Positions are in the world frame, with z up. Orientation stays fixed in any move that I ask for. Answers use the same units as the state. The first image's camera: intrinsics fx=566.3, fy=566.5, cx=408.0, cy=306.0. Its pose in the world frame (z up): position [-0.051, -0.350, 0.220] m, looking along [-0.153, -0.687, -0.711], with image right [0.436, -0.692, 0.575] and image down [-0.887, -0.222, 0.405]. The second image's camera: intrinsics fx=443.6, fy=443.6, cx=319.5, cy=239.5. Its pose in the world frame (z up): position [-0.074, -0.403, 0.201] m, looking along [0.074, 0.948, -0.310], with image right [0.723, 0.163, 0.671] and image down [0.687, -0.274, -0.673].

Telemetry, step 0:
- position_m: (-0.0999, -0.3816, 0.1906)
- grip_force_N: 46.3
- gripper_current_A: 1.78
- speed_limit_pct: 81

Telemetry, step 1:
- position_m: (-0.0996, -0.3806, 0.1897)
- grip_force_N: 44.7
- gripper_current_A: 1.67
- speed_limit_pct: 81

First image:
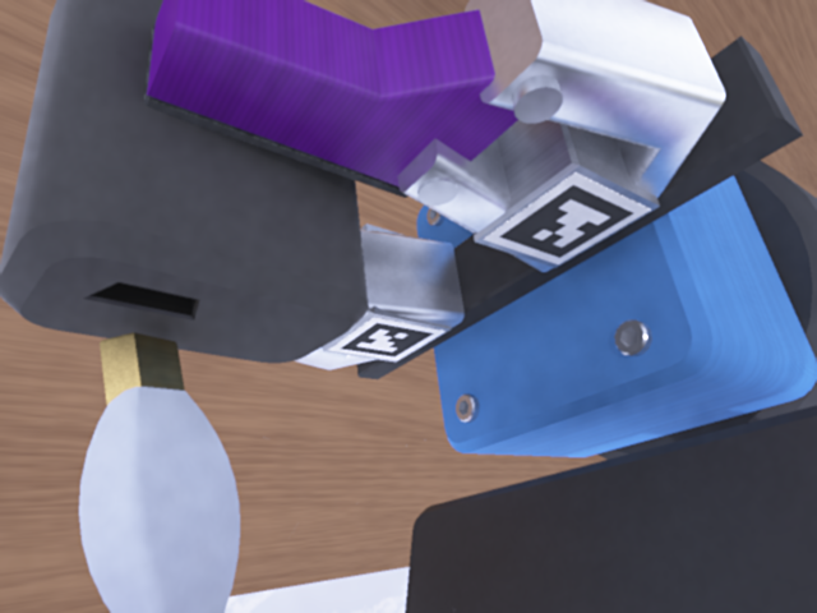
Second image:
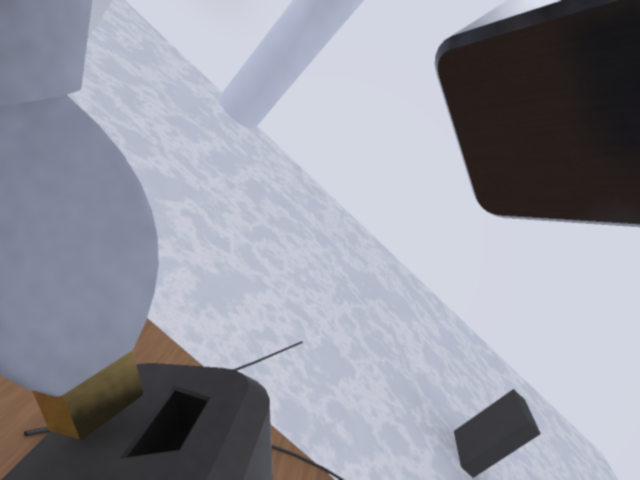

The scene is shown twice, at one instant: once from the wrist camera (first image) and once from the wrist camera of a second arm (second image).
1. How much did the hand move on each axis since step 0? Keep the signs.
(0.0003, 0.0010, -0.0009)
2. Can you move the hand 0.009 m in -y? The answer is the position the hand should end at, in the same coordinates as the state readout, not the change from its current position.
(-0.0996, -0.3896, 0.1897)
